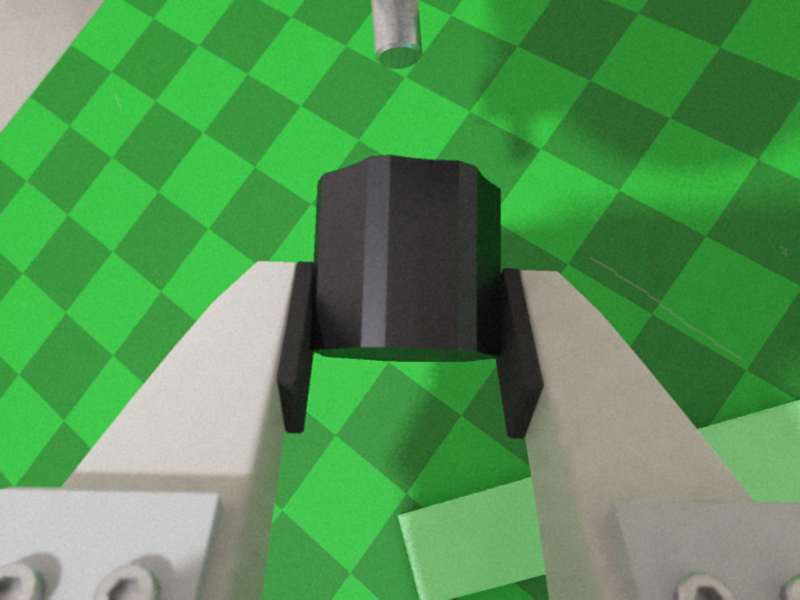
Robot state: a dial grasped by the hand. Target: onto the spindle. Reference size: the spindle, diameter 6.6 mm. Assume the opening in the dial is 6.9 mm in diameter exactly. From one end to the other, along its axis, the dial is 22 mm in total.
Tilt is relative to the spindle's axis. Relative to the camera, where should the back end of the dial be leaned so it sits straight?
Away from the camera
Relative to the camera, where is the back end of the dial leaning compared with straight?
Toward the camera
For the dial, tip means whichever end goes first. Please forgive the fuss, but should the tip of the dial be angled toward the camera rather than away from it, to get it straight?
Yes
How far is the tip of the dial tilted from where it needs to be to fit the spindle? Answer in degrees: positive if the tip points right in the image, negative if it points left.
+5.4°
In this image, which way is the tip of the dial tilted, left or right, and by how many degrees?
Right, 5.4 degrees
